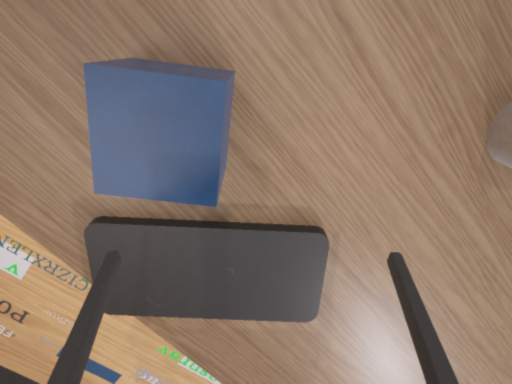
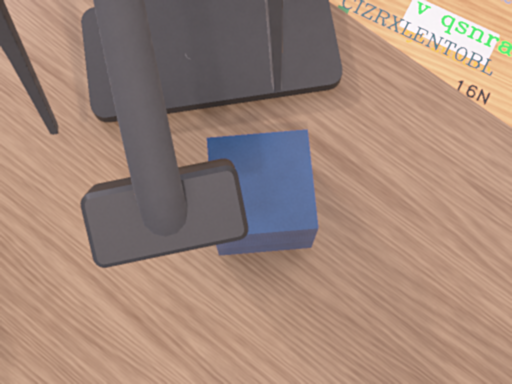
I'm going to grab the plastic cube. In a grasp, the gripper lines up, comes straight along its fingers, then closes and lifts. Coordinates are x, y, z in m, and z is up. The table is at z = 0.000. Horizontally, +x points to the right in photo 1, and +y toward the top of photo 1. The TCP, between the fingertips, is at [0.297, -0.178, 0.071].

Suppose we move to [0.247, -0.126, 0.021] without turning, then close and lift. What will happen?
It's held firmly, and lifts cleanly.
